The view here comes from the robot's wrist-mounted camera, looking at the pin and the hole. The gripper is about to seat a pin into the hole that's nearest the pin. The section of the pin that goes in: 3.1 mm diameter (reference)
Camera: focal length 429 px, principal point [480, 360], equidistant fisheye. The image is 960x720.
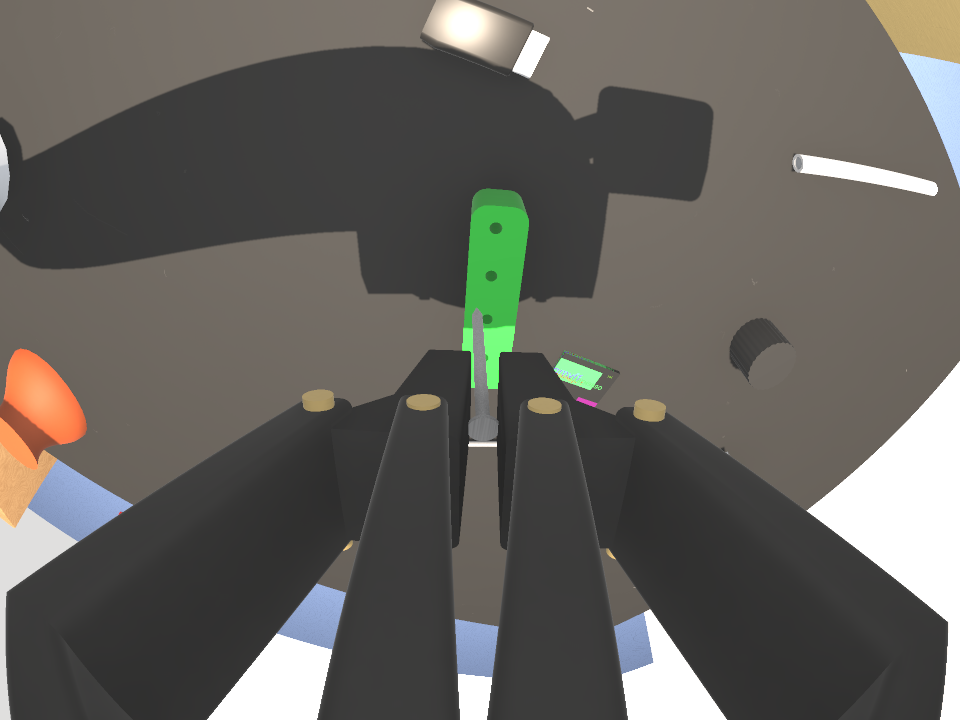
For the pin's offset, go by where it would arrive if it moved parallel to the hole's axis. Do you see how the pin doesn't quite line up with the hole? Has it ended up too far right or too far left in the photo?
It's ended up too far left.
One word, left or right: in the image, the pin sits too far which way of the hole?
left
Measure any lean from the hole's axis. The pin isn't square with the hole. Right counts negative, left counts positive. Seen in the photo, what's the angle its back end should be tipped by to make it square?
2°
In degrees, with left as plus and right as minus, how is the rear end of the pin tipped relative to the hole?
-2°
